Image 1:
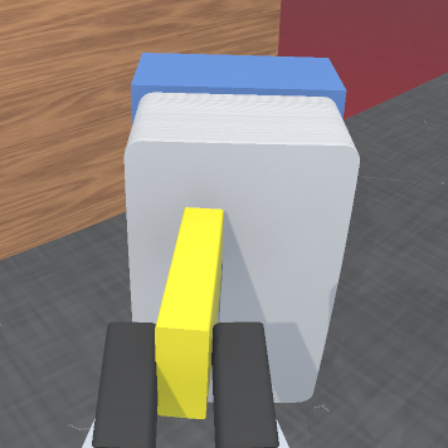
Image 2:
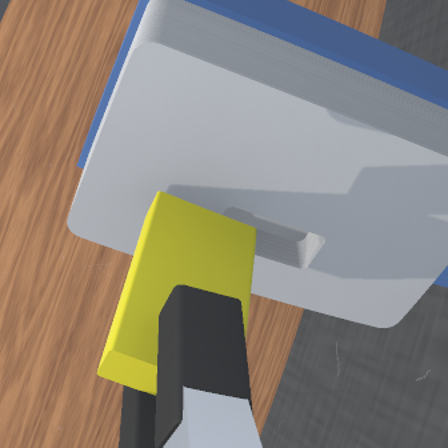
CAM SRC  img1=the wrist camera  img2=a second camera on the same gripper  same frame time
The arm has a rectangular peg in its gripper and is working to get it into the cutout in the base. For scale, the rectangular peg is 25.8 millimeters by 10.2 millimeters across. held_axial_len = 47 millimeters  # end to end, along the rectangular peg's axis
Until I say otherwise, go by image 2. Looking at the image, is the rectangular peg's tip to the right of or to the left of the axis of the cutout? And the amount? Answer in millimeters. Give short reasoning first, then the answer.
Tip at (200, 223), cutout at (268, 239)
Gap along the axis ≈ 3.4 mm
Pushed straight in, it lands at (201, 215)
Its miss has a component of 66.7 px to the left
Scale that way ≈ 4.0 px/mm
Offset = 66.7 / 4.0 = 16.7 mm
Answer: 16.7 mm left

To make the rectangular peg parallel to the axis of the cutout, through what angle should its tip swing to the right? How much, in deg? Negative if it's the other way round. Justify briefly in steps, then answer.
Tip at (200, 223)
10 mm back along its center line: (195, 252)
If it were straight, that would be at (199, 251)
The difference has a component of 4.3 px to the left
At about 4.35 px/mm, that's 4.3 / 4.35 = 1.0 mm
Its tail end leans asin(1.0 / 10) = 6° that way, so its tip points to the right
Answer: -6

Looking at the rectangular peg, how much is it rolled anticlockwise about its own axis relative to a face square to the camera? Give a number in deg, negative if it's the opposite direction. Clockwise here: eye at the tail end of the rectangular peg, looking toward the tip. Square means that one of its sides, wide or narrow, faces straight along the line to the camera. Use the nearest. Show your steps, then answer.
Across its tip, its midline runs from (151, 204) to (249, 242)
Square to the camera, that would run from (148, 213) to (253, 233)
So it's rolled about 14° clockwise
Answer: -14

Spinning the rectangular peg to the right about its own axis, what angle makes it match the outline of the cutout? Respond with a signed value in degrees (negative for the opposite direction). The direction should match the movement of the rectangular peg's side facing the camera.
+1

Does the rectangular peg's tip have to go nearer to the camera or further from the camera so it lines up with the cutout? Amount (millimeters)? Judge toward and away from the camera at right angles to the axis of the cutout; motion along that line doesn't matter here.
8.5 mm further

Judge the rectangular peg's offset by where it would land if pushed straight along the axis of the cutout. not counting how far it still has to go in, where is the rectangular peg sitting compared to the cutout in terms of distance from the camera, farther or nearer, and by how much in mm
nearer, 8.5 mm
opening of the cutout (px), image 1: (199, 294)
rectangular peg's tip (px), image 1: (202, 250)
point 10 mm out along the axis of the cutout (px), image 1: (198, 318)
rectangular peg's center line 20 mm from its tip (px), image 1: (195, 296)
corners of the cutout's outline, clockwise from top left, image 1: (177, 255), (223, 256), (218, 328), (177, 327)
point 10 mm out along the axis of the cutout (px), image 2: (270, 266)
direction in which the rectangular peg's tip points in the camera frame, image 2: [0.16, -0.47, 0.87]
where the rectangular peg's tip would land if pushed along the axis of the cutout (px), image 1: (203, 242)
